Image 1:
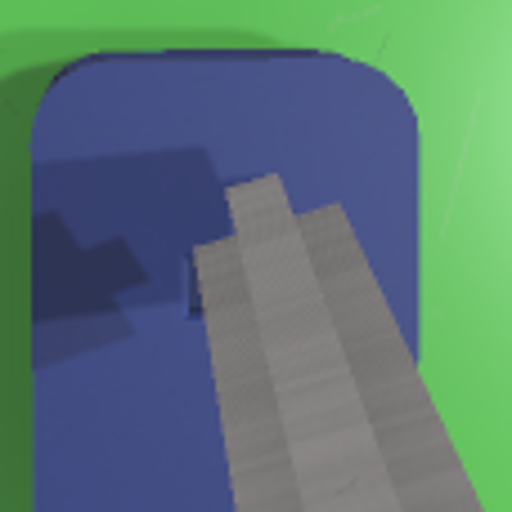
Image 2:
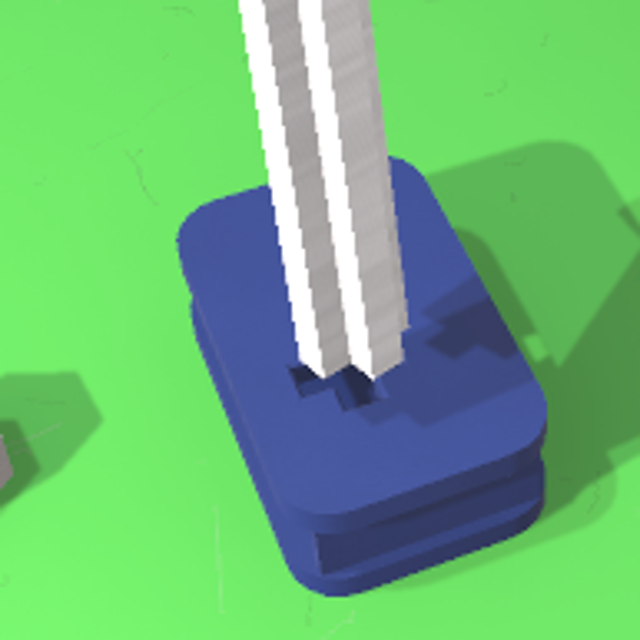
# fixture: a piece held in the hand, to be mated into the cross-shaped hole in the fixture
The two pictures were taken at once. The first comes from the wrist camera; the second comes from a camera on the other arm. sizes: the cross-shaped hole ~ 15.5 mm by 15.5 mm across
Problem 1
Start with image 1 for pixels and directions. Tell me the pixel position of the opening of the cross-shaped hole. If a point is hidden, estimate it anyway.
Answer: (261, 288)

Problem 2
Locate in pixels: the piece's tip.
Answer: (274, 249)

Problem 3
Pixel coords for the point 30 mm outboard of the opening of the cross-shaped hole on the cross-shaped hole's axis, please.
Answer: (294, 351)

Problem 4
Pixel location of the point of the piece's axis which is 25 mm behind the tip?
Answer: (302, 341)

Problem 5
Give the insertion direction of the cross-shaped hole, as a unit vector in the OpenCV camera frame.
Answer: [0.02, -0.07, 1.00]

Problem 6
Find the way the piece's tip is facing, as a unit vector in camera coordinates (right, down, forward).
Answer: [0.03, -0.22, 0.97]

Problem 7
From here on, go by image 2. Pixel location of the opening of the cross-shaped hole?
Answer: (347, 363)

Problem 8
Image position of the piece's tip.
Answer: (355, 343)

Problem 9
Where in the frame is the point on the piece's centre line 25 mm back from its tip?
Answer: (335, 204)

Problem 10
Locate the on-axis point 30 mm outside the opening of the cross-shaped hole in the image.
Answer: (332, 225)

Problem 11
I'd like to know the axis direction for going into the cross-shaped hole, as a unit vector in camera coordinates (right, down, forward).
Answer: [0.00, 0.69, 0.72]

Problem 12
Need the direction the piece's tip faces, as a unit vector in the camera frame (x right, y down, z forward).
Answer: [0.06, 0.78, 0.62]

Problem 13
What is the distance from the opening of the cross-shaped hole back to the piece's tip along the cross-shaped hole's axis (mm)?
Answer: 11.7

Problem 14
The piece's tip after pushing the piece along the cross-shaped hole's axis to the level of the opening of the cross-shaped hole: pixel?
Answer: (360, 394)

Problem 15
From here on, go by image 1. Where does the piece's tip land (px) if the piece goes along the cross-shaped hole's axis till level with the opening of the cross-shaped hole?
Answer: (262, 231)

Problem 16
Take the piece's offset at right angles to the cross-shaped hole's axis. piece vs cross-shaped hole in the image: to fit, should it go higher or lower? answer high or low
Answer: low

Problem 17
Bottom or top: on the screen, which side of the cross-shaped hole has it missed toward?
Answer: top

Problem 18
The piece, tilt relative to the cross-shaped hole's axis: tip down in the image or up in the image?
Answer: Up

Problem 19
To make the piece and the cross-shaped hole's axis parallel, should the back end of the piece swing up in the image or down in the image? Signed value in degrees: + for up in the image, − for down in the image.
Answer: 9

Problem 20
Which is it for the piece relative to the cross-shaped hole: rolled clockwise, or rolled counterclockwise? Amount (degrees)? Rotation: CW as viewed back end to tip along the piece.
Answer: 18 degrees counterclockwise

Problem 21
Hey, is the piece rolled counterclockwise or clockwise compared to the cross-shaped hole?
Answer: Counterclockwise

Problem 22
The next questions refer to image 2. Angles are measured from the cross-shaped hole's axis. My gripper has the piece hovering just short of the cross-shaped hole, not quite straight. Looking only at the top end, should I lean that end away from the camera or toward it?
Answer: Toward the camera.

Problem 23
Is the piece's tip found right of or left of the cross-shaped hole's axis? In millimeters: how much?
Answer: 1.5 mm right

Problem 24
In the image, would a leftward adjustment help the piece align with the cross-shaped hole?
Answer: Yes
